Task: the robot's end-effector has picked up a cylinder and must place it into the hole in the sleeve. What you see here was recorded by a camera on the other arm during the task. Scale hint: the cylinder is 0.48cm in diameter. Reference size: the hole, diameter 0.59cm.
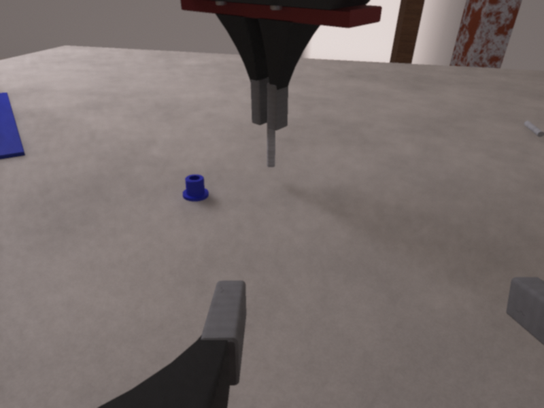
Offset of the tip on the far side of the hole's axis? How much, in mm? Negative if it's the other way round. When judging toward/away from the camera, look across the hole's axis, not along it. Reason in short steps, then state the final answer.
Tip at (270, 165), hole at (194, 177)
Gap along the axis ≈ 0.3 mm
Pushed straight in, it lands at (270, 166)
Its miss has a component of 11.3 px further from the camera
Scale that way ≈ 0.76 px/mm
Offset = 11.3 / 0.76 = 14.9 mm
So: 14.9
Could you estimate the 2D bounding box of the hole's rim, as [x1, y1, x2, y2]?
[188, 175, 200, 180]
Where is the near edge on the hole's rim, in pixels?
(194, 180)
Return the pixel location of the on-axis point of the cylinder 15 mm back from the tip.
(271, 140)
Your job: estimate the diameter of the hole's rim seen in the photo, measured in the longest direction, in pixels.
11 px
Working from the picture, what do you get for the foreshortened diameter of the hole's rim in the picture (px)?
5 px
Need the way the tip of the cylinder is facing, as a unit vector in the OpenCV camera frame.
[-0.01, 0.89, 0.46]
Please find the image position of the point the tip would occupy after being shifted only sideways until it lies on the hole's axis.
(194, 177)
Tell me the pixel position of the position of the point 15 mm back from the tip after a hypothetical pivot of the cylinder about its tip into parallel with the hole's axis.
(271, 141)
